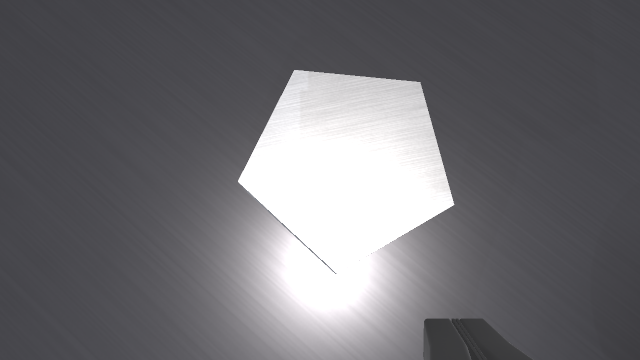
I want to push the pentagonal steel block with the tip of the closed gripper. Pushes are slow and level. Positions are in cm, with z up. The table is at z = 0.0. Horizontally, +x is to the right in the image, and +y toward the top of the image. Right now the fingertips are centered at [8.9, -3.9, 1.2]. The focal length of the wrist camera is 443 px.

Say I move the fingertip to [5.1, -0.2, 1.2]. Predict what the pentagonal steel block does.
It slides, and turns clockwise by about 25° (seen from above).
